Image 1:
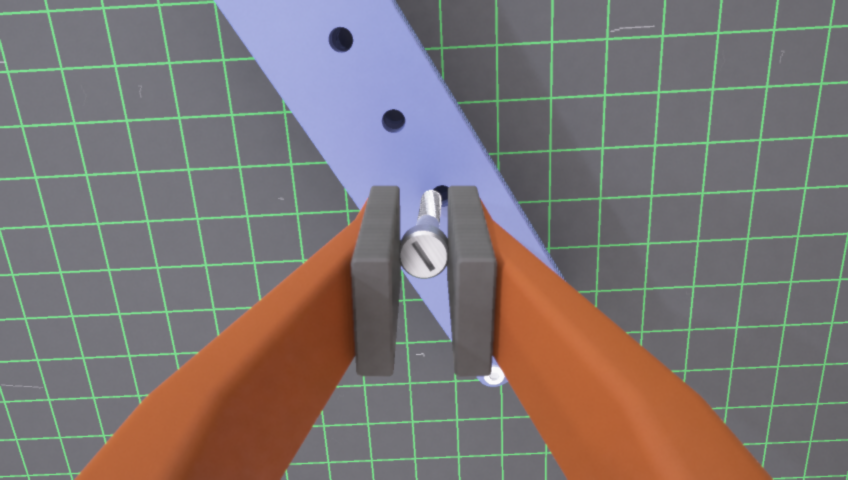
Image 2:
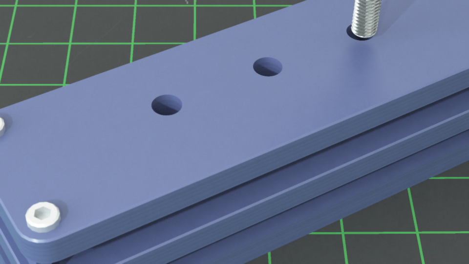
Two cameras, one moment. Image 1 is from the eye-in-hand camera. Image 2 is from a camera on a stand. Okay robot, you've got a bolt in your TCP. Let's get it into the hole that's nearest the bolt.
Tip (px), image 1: (431, 199)
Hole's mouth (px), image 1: (442, 196)
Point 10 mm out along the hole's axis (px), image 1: (443, 206)
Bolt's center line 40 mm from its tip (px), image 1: (424, 248)
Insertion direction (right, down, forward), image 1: [0.00, -0.34, 0.94]
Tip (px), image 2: (363, 30)
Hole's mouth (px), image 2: (360, 31)
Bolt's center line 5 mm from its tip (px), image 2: (366, 13)
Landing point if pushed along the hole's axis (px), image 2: (362, 40)
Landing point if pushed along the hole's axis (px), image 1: (431, 197)

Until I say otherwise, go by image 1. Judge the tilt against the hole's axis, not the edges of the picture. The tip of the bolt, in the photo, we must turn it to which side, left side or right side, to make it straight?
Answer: left

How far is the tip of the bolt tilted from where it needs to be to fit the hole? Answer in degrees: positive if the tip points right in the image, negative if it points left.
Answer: +3°

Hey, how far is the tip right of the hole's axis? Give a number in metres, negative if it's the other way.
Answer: -0.003
